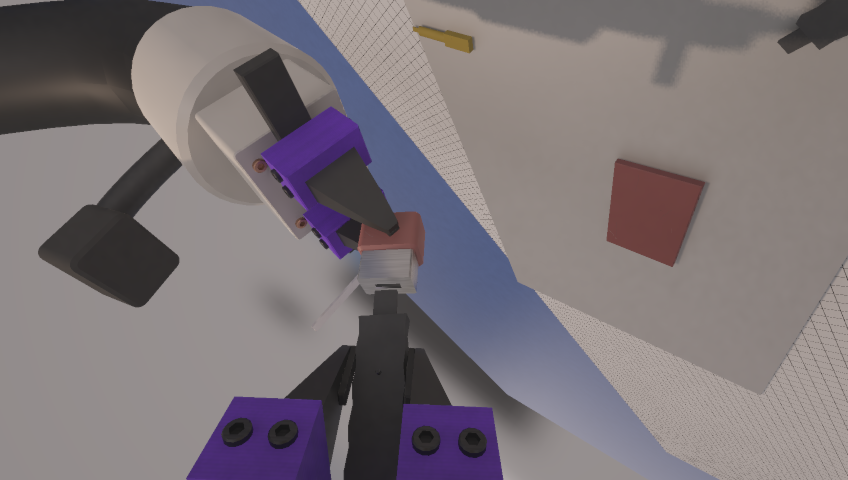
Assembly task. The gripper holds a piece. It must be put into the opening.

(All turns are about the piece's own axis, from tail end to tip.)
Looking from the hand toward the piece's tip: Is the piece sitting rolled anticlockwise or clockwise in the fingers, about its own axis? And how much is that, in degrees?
anticlockwise, 8.2°
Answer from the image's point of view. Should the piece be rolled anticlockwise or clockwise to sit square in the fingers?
clockwise
